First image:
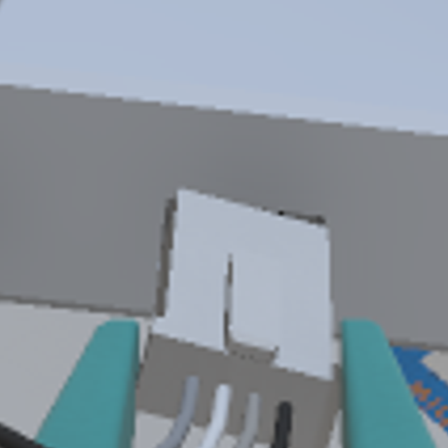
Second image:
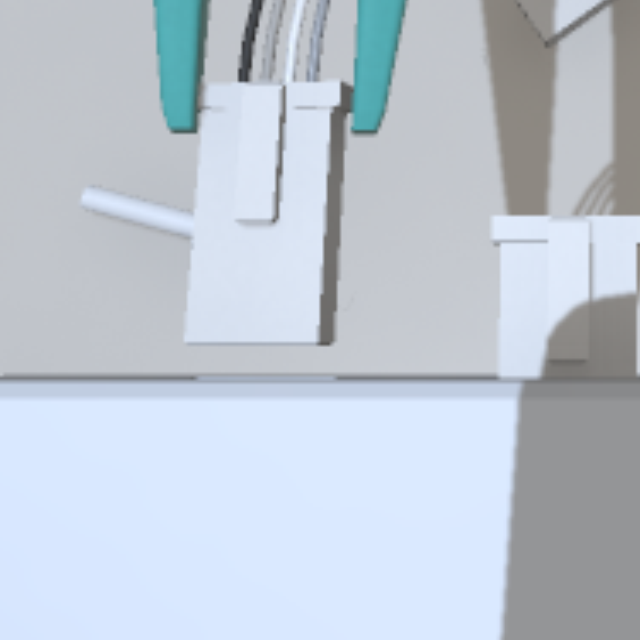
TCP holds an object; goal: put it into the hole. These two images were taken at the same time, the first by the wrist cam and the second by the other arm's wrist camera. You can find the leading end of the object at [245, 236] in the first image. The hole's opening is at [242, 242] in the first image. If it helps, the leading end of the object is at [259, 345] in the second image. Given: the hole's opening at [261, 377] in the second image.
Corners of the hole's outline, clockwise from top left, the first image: [166, 198], [325, 217], [317, 285], [158, 267]
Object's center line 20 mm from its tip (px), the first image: [238, 395]
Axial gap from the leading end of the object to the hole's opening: 2 mm
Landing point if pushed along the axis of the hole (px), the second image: [257, 378]
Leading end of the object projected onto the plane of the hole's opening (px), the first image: [245, 219]
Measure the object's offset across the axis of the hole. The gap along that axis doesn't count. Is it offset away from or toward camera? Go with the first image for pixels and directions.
Toward
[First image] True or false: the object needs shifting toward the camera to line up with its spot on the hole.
False
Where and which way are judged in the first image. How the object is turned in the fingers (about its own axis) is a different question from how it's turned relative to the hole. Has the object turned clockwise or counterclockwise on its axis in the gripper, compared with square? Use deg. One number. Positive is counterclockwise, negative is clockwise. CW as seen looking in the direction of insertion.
-15
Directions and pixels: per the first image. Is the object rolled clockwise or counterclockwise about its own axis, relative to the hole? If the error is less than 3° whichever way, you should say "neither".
Clockwise
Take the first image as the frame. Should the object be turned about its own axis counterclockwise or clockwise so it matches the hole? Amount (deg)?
Counterclockwise, 9°
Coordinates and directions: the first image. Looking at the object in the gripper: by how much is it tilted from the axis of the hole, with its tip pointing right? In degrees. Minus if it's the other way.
0
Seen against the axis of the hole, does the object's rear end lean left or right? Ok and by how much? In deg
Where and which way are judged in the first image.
0°
